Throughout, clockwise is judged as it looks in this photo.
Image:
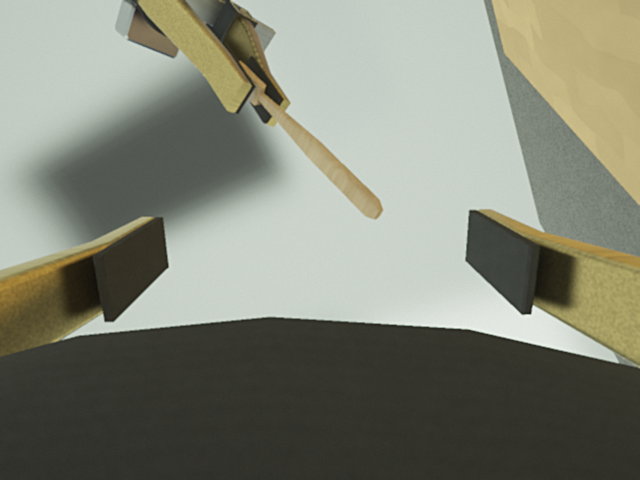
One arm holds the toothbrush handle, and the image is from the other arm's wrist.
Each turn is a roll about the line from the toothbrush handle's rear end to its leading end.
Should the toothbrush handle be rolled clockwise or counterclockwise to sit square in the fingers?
clockwise
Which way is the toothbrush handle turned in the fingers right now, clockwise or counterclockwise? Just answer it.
counterclockwise
